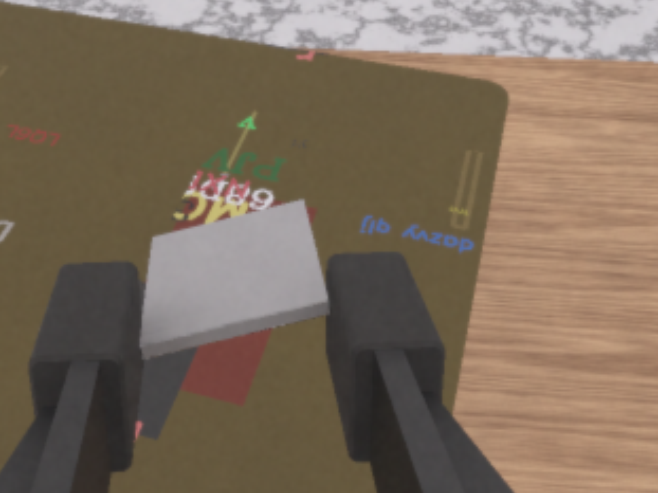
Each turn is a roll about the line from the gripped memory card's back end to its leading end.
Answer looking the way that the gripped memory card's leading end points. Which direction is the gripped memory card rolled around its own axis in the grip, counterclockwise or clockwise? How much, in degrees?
13 degrees counterclockwise

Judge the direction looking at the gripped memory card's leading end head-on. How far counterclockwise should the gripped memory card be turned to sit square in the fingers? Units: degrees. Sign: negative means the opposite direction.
13

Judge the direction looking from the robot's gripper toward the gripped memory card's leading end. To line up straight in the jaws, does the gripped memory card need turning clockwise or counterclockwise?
Clockwise

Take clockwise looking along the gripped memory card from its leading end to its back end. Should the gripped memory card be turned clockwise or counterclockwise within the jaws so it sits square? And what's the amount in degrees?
13 degrees counterclockwise
